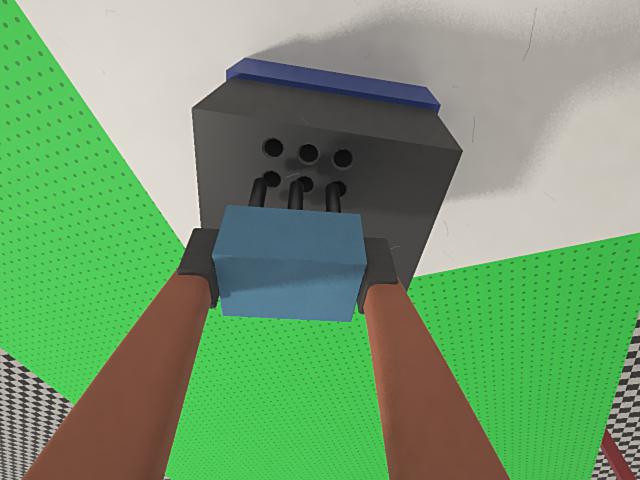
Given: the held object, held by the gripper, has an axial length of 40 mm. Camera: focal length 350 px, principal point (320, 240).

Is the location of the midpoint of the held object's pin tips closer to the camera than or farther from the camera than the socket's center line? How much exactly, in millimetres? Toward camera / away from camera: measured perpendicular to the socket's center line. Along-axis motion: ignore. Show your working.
Leading end at (295, 200), socket at (306, 170)
Gap along the axis ≈ 8.0 mm
Pushed straight in, it lands at (298, 189)
Its miss has a component of 20.8 px farther from the camera
Scale that way ≈ 2.52 px/mm
Offset = 20.8 / 2.52 = 8.3 mm
Final answer: 8.3 mm farther
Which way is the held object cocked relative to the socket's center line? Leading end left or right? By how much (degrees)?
5 degrees left
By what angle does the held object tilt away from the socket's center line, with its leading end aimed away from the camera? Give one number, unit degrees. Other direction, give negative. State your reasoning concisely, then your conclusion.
If it were straight, the held object would be seen about 30° from end-on
It's seen about 37° from end-on
Its back end leans 37 - 30 = 7° farther from the camera, so its leading end points closer to the camera
Final answer: -7
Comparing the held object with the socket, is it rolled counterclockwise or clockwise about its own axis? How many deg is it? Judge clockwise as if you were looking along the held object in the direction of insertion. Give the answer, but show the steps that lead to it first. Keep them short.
Across its leading end, its midline runs from (256, 197) to (335, 203)
Matched to the socket, that would run from (256, 196) to (334, 204)
So it's rolled about 2° counterclockwise
Final answer: 2 degrees counterclockwise
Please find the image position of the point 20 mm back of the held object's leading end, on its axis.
(292, 240)
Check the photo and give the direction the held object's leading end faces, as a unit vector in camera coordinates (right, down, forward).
[0.00, -0.68, 0.73]
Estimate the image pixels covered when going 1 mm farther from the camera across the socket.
2.6
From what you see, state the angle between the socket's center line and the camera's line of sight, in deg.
25
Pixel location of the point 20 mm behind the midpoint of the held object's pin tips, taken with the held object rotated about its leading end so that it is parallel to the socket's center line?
(288, 233)
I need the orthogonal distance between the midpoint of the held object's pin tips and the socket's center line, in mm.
8.4
